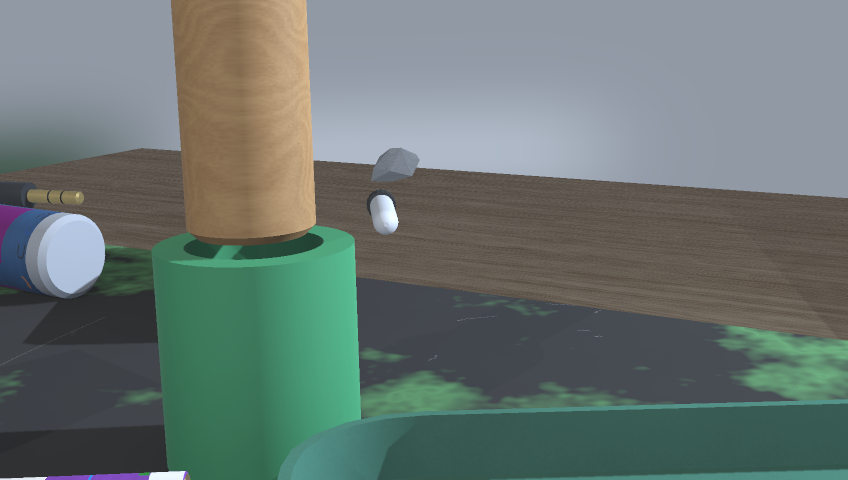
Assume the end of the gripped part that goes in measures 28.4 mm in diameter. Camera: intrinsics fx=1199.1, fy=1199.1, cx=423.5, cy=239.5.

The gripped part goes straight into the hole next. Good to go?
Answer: Yes. It's lined up and straight, so push it straight in.
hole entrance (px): (254, 243)
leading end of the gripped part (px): (252, 233)
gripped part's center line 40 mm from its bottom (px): (241, 51)
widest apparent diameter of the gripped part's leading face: 111 px
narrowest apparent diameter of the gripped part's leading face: 22 px
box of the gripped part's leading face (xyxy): [196, 222, 306, 245]
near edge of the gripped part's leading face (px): (252, 245)
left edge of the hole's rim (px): (183, 247)
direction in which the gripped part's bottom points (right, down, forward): [0.02, 0.98, 0.21]
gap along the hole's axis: 2.1 mm
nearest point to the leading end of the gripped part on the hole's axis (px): (253, 234)
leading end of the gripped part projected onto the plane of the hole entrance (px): (252, 243)
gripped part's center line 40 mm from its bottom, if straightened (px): (241, 51)
